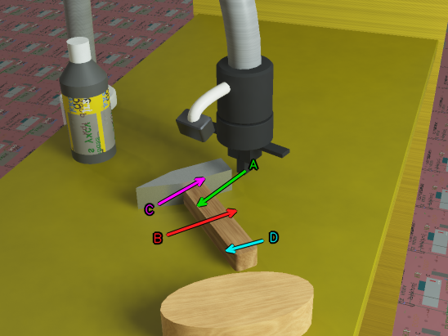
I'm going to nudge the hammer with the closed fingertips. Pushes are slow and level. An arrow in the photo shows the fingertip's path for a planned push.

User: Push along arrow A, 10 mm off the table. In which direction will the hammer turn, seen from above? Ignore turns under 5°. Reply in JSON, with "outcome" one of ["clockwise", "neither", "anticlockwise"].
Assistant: {"outcome": "clockwise"}
